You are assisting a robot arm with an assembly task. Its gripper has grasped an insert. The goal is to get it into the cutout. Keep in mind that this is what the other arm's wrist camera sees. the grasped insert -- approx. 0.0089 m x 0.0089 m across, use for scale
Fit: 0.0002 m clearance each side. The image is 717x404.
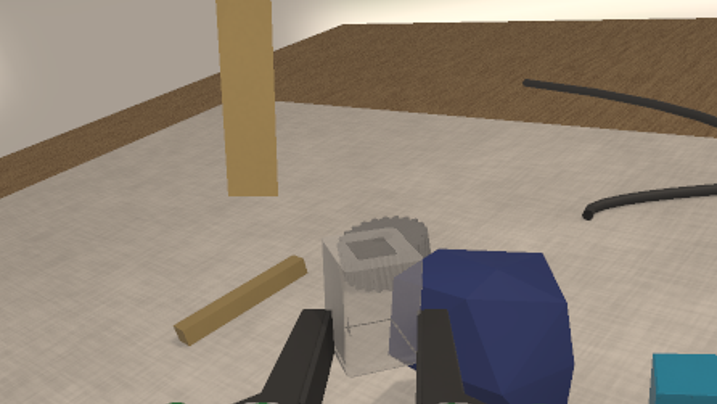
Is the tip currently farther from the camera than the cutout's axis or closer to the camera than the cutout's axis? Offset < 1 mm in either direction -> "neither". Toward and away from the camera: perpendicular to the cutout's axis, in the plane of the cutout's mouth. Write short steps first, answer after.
Tip at (253, 192), cutout at (371, 248)
Gap along the axis ≈ 18.9 mm
Pushed straight in, it lands at (262, 280)
Its miss has a component of 28.4 px closer to the camera
Scale that way ≈ 2.14 px/mm
Offset = 28.4 / 2.14 = 13.3 mm
Answer: Closer
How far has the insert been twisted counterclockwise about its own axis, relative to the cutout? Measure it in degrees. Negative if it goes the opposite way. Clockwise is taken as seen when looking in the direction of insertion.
-10
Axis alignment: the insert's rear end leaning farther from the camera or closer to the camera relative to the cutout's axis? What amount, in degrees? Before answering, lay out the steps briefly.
If it were straight, the insert would be seen about 69° from end-on
It's seen about 81° from end-on
Its rear end leans 81 - 69 = 12° farther from the camera, so its tip points closer to the camera
Answer: Farther, 12°
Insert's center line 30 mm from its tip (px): (244, 14)
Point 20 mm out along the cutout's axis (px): (371, 161)
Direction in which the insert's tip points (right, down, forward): [-0.04, 0.93, 0.37]
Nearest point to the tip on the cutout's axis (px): (371, 166)
